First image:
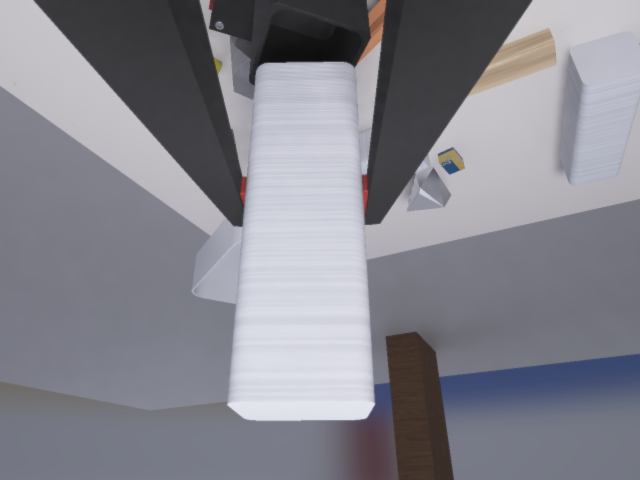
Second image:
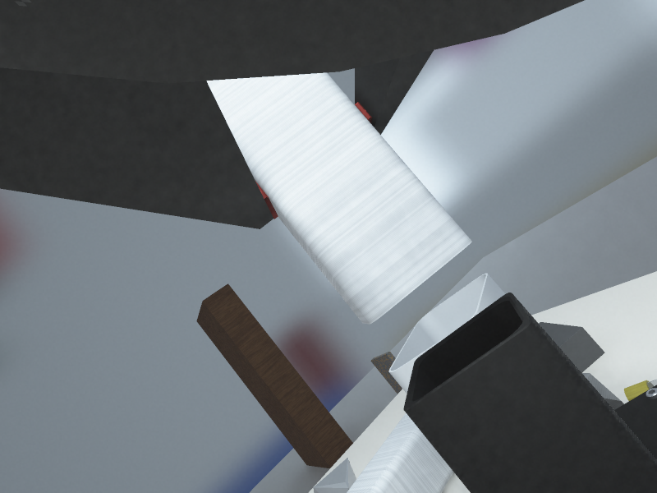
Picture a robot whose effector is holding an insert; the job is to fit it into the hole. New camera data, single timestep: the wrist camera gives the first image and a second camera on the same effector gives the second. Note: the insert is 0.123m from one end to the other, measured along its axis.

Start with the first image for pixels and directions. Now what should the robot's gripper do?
Roll the insert 21° clockwise, as seen from its back end. Then guide it straight in.

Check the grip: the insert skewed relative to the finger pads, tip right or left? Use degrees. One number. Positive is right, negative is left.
0
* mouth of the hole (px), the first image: (307, 60)
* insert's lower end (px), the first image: (307, 100)
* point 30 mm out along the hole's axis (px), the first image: (307, 110)
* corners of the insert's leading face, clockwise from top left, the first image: (253, 63), (356, 61), (351, 131), (265, 132)
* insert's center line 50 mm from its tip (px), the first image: (306, 201)
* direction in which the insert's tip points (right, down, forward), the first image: [0.00, -0.88, 0.47]
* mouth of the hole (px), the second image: (461, 344)
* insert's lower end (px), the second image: (412, 285)
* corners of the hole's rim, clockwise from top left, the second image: (418, 358), (505, 295), (523, 324), (408, 405)
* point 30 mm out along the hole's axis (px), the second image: (400, 272)
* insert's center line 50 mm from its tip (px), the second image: (317, 170)
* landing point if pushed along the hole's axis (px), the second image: (461, 344)
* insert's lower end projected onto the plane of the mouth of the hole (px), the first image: (306, 60)
